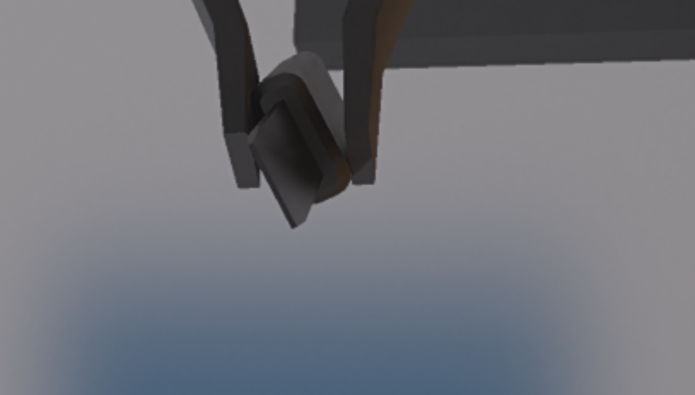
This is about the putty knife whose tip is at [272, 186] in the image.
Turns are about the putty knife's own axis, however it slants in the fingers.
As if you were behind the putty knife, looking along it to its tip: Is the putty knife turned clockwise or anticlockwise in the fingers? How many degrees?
clockwise, 25°
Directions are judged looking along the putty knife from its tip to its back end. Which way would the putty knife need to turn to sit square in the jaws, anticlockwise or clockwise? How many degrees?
clockwise, 25°
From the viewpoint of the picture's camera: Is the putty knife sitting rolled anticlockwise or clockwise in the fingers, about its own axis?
anticlockwise
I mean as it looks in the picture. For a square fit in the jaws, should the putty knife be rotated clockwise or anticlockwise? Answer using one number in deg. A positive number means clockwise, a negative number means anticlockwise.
+25
